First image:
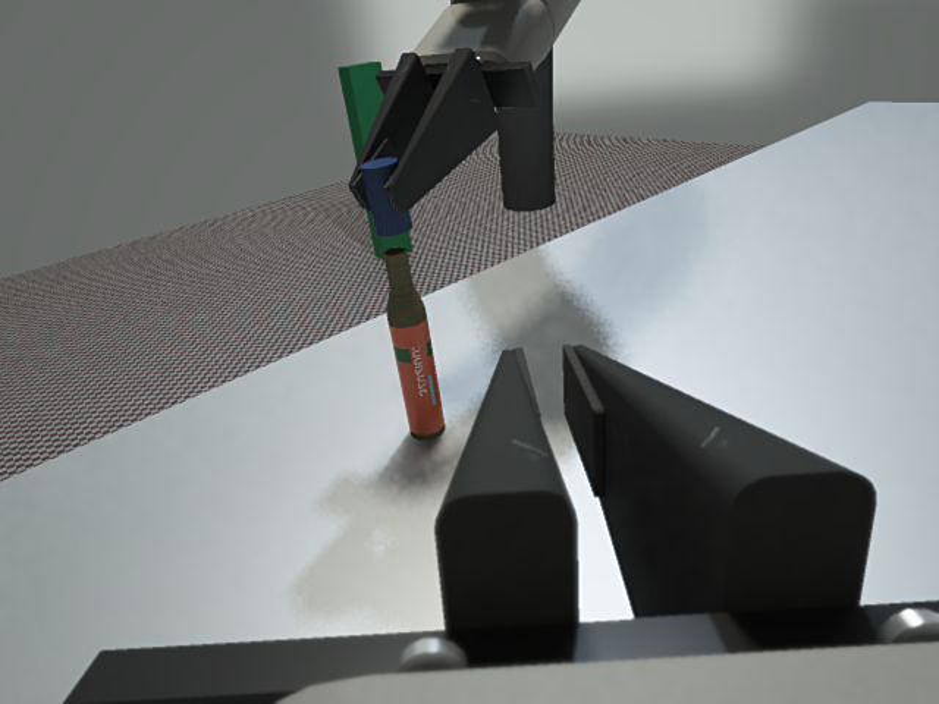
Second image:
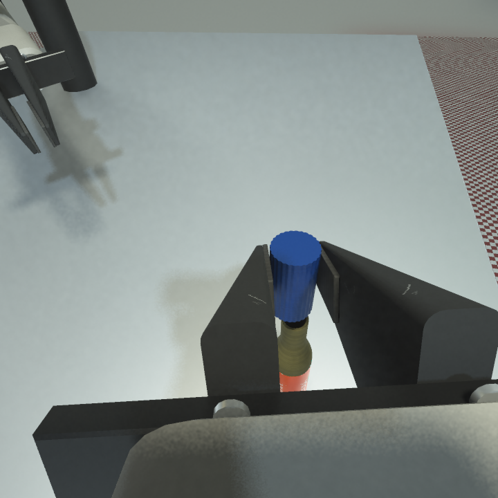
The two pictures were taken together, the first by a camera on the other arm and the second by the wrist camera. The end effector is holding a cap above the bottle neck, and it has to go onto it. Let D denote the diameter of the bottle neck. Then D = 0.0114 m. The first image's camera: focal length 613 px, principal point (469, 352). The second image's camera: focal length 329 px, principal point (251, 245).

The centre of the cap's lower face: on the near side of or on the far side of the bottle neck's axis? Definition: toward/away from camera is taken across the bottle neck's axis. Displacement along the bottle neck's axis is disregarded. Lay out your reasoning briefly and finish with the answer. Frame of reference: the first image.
The first image: lower end at (394, 229), bottle neck at (395, 250)
The second image: lower end at (290, 303), bottle neck at (294, 318)
Let g be the gap along the axis, d the offset away from the first image's camera, and s the offset to the right in the first image
s ≈ 1.6 mm
In the first image it looks 9.5 mm out along the axis: 0.95 g + 0.32 d = 9.5
In the second image it looks -2.2 mm across the axis (right is positive): 0.81 d - 0.58 s = -2.2
Solving: g = 10.5 mm, d = -1.6 mm
=> near side
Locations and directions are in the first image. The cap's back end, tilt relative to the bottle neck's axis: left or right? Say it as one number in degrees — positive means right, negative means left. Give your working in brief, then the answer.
Lower end at (394, 229)
30 mm back along its center line: (379, 164)
If it were straight, that would be at (382, 163)
The difference has a component of 3.7 px left
At about 2.31 px/mm, that's 3.7 / 2.31 = 1.6 mm
Its back end leans asin(1.6 / 30) = 3° that way, so its lower end points right
=> -3
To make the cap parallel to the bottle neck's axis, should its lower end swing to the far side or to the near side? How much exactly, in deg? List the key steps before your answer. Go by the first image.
If it were straight, the cap would be seen about 73° from end-on
It's seen about 72° from end-on
Its back end leans 73 - 72 = 1° to the near side, so its lower end points to the far side
=> near side, 1°
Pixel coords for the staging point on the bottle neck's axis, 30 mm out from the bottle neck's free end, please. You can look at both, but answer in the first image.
(383, 187)
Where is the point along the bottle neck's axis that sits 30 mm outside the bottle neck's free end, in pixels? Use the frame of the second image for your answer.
(299, 272)
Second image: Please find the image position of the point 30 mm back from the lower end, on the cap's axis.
(295, 248)
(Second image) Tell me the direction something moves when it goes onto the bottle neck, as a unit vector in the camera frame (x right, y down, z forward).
[0.05, 0.69, 0.72]
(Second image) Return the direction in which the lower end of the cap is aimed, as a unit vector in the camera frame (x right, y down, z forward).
[0.03, 0.73, 0.68]
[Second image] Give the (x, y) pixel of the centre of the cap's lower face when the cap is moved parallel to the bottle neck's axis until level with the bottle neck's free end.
(289, 318)
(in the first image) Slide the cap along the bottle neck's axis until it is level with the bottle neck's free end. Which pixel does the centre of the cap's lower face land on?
(398, 251)
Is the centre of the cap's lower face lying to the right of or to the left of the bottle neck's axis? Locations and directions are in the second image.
left
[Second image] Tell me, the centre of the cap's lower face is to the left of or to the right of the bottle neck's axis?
left
